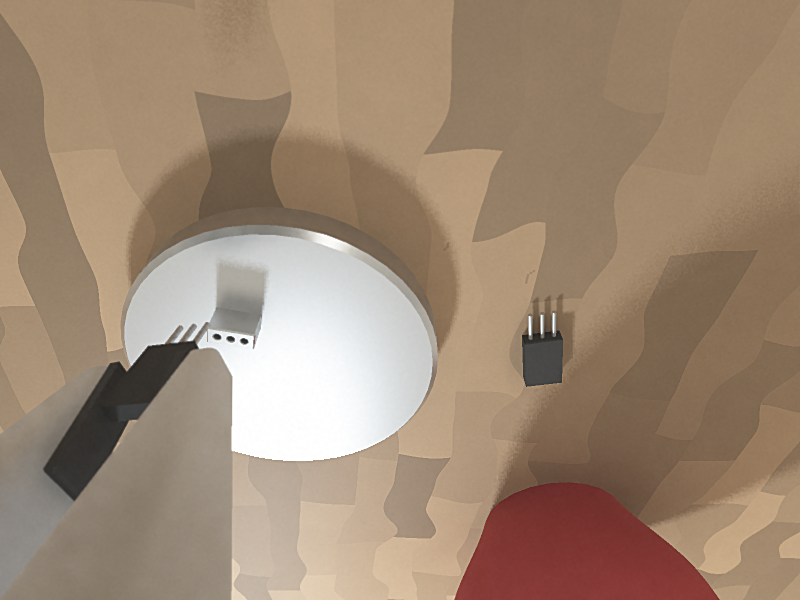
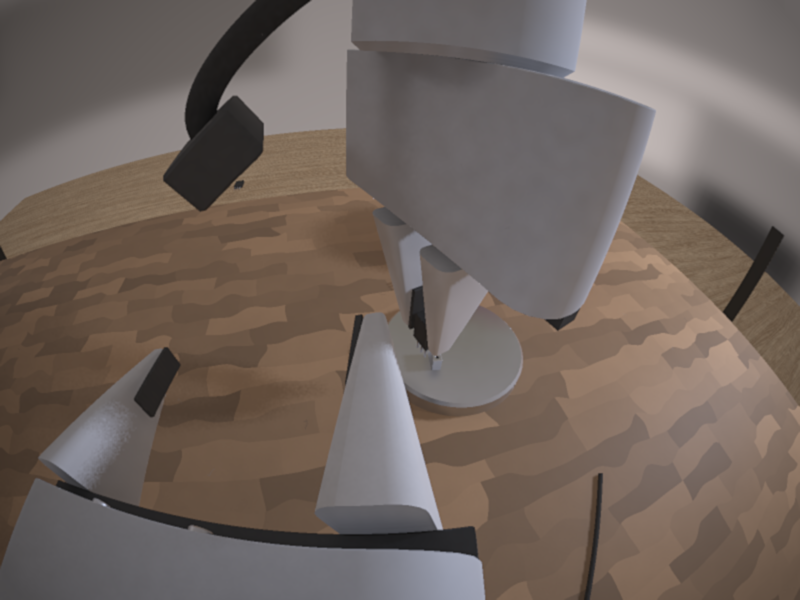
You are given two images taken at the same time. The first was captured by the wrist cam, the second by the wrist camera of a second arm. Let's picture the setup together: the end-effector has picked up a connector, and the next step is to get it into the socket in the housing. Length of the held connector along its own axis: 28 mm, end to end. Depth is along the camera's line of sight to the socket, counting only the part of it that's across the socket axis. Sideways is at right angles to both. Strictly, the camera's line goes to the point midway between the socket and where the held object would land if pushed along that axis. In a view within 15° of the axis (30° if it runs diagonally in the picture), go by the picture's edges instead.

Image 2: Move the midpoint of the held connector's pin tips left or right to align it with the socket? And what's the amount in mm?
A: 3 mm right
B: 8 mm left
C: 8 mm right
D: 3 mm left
C

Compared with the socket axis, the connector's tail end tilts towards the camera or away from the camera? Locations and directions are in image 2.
towards

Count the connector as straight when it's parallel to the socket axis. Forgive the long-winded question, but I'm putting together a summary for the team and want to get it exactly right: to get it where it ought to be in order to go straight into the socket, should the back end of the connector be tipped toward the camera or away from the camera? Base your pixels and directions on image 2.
Away

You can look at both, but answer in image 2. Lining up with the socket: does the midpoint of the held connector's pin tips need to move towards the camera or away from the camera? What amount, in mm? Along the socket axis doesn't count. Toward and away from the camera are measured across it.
10 mm away

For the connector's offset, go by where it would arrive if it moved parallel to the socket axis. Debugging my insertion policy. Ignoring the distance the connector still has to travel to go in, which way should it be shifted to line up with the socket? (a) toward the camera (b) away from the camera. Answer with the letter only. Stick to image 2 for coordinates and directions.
b

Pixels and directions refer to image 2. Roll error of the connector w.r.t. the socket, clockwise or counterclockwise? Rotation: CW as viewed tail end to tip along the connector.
counterclockwise

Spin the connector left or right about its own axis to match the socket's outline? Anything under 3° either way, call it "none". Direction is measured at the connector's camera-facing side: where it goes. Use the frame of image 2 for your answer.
left
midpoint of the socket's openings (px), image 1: [230, 339]
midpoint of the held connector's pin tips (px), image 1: [194, 326]
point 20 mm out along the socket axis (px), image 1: [208, 395]
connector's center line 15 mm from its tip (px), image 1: [163, 367]
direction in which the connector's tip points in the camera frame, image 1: [0.11, -0.54, 0.83]
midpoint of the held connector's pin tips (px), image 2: [421, 351]
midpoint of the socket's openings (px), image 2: [436, 352]
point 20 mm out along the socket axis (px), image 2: [440, 328]
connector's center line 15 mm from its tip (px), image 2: [423, 335]
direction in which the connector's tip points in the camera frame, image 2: [-0.04, 0.67, 0.74]
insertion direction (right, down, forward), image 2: [-0.06, 0.75, 0.66]
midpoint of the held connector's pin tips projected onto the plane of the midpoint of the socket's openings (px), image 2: [419, 362]
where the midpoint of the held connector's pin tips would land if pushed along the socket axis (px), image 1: [205, 302]

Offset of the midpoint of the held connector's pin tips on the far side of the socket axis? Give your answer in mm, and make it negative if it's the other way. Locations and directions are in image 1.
-9

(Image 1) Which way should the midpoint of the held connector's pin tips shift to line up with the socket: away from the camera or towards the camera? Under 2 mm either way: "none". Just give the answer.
away
